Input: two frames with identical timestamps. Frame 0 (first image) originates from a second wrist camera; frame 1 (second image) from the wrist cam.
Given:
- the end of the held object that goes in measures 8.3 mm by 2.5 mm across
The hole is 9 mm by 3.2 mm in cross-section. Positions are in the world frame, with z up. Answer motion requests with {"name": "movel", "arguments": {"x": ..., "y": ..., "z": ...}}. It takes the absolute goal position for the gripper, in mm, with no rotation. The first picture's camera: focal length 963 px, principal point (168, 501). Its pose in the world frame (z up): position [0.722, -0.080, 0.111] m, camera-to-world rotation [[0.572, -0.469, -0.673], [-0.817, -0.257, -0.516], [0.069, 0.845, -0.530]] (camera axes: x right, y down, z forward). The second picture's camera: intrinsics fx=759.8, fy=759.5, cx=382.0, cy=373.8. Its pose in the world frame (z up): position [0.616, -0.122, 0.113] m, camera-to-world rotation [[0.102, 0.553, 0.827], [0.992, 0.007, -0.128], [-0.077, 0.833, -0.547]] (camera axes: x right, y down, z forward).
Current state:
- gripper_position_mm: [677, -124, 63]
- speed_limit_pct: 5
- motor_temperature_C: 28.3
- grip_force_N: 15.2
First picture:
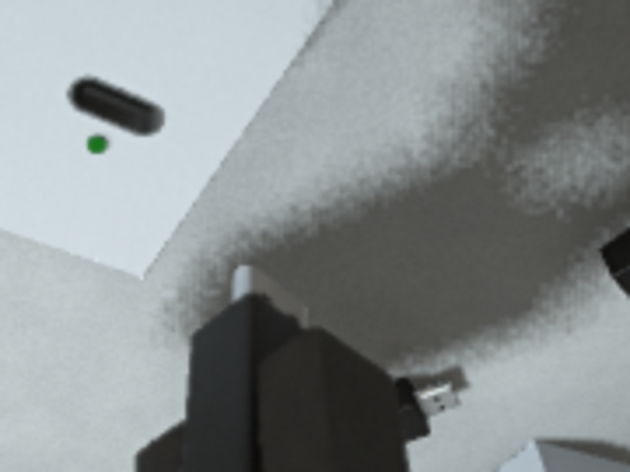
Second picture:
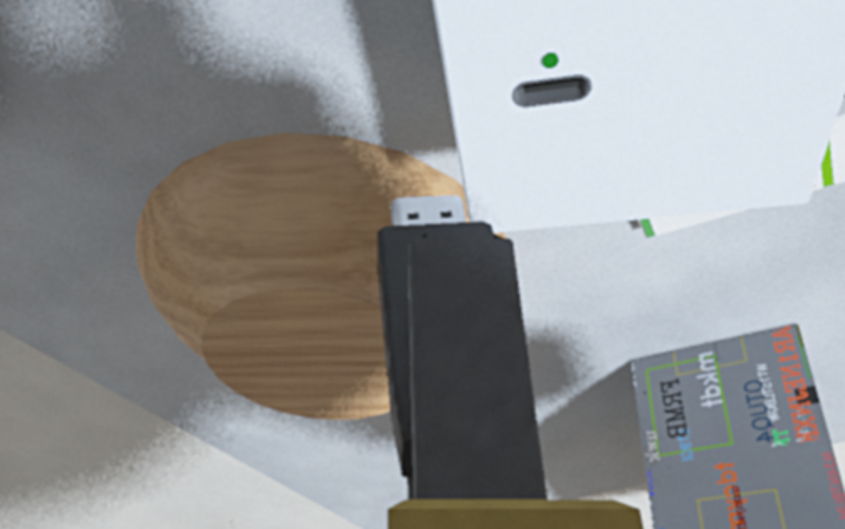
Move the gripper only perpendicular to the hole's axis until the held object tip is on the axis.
{"name": "movel", "arguments": {"x": 676, "y": -109, "z": 63}}
